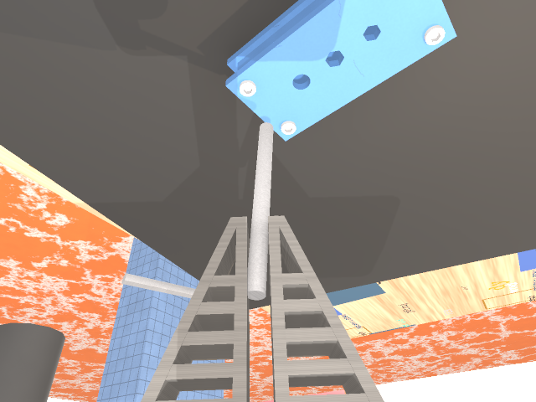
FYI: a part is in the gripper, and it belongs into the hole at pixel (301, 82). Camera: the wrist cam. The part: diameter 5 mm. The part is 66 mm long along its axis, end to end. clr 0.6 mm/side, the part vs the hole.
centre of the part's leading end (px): (266,128)
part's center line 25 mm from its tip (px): (263,176)
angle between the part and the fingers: 7°
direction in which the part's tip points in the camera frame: [0.04, -0.75, 0.66]
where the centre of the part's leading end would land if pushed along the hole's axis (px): (265,111)
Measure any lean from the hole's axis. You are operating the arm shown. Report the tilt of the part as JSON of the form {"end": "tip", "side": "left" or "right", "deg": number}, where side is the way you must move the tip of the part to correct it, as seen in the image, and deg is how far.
{"end": "tip", "side": "left", "deg": 4}
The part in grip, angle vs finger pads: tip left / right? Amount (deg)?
right, 4°
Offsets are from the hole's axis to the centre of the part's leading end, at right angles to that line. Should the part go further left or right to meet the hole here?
right
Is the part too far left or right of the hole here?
left
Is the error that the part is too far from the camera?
Yes
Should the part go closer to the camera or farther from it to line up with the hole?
Closer
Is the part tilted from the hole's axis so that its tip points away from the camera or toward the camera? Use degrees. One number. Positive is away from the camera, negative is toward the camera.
4
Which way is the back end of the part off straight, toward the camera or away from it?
Toward the camera, by 4°.
